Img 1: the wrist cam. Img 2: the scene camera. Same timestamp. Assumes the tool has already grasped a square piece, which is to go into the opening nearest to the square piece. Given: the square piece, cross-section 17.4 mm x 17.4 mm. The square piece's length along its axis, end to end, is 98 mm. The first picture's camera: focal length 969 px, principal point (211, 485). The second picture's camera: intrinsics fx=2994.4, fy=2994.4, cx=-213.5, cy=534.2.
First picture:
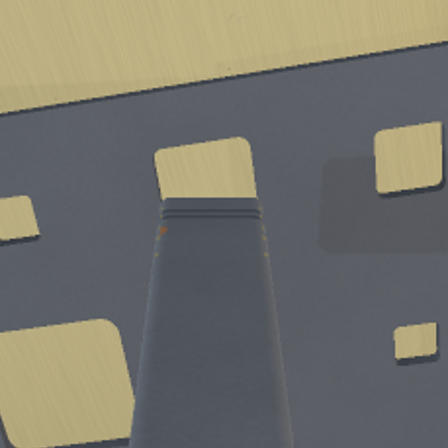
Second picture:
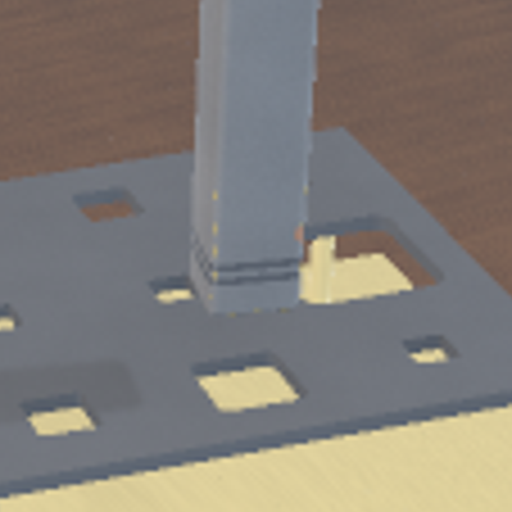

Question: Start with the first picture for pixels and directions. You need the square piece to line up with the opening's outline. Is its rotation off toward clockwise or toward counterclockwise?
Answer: It's off toward clockwise.
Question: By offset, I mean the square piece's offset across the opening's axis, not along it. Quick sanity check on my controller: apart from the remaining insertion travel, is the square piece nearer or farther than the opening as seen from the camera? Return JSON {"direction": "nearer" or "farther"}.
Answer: {"direction": "farther"}
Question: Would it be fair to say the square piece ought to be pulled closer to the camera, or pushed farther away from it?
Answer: pulled
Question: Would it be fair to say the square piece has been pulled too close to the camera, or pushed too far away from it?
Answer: pushed
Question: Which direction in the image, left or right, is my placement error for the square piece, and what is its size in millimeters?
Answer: Right, 1.1 mm
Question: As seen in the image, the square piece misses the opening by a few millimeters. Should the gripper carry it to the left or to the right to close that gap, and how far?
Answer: To the left, 1.1 mm
